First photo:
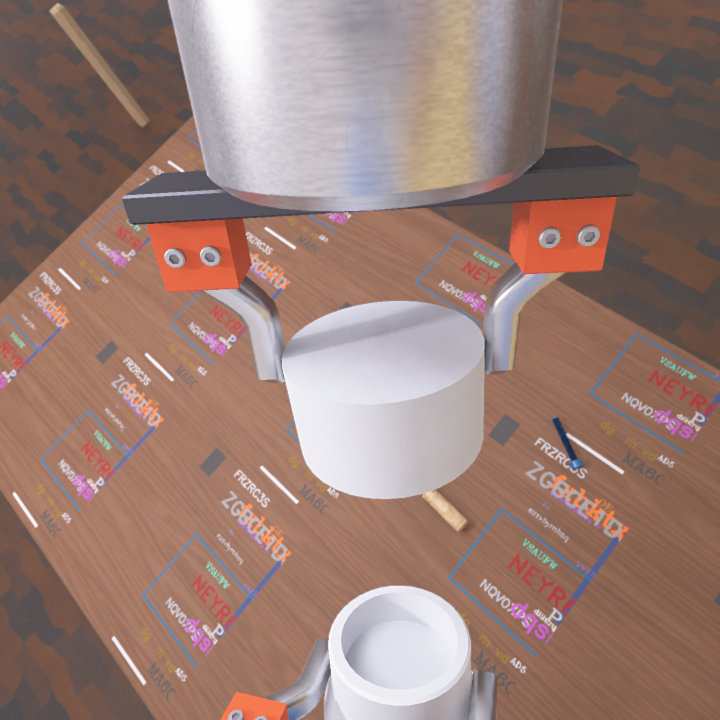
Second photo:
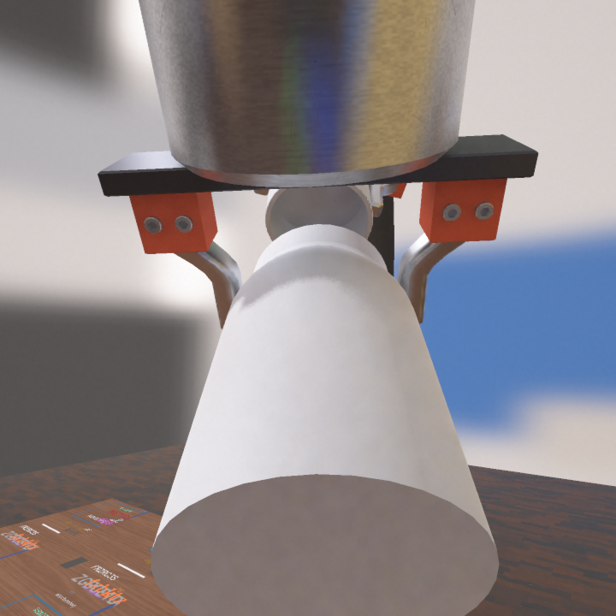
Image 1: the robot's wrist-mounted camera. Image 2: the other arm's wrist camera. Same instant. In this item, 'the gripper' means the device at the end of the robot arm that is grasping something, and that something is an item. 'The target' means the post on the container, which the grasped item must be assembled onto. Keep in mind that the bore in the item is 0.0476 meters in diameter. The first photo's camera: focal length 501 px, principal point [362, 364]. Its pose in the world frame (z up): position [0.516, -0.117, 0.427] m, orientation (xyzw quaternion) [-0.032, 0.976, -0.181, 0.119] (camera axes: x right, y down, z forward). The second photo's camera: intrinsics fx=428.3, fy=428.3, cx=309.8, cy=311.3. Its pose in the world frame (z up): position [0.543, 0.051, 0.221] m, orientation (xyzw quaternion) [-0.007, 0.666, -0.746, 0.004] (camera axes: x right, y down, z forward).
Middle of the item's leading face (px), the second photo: [318, 223]
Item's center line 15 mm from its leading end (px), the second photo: [318, 205]
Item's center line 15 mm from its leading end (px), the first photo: [386, 389]
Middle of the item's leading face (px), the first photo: [391, 431]
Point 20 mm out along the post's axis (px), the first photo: [396, 585]
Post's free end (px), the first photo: [398, 635]
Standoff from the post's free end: 71 mm
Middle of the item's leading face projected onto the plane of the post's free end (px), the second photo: [319, 299]
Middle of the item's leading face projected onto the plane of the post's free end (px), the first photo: [399, 623]
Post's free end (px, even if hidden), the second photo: [320, 287]
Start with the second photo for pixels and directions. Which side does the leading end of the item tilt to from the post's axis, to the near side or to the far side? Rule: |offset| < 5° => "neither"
Far side
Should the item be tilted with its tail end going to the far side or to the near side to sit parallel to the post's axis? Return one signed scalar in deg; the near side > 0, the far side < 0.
-14
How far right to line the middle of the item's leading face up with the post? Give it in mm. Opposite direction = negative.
0
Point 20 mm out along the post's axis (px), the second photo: [320, 261]
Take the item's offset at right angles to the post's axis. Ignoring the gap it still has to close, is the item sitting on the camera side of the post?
No
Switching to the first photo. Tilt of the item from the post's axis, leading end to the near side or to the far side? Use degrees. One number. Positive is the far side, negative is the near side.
13
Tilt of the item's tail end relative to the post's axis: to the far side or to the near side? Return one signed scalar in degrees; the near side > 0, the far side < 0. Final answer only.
13
